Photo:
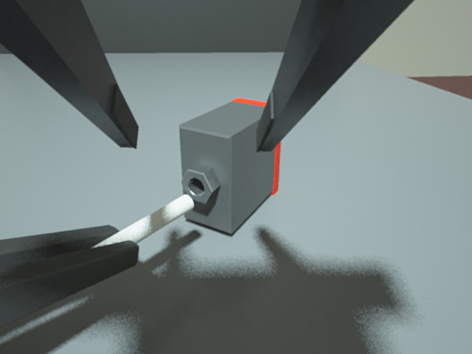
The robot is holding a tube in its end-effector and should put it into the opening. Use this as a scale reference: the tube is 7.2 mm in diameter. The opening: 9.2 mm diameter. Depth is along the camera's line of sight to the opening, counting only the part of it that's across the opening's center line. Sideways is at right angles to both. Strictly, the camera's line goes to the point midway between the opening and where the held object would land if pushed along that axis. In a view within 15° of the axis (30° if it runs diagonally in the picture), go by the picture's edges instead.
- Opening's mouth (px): [195, 186]
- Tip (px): [187, 202]
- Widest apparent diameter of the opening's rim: 19 px
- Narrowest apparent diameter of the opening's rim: 14 px
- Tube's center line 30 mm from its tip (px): [129, 237]
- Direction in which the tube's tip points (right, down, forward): [0.62, -0.33, 0.72]
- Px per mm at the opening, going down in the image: 2.1
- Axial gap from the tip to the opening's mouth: 1.3 cm
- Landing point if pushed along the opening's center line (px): [204, 189]
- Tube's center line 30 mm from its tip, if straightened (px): [138, 239]
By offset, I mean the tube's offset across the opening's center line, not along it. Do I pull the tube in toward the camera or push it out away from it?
Push it out away from the camera, 3 mm.
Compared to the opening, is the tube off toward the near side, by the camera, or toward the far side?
Toward the near side, 3 mm.
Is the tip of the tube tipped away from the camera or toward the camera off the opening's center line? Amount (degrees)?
Toward, 9°
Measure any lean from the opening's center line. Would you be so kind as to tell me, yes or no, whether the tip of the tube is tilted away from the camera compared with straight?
No
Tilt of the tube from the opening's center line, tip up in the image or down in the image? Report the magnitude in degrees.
Down, 5°
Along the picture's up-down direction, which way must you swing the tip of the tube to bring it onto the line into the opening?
Upward
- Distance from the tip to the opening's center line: 0.5 cm
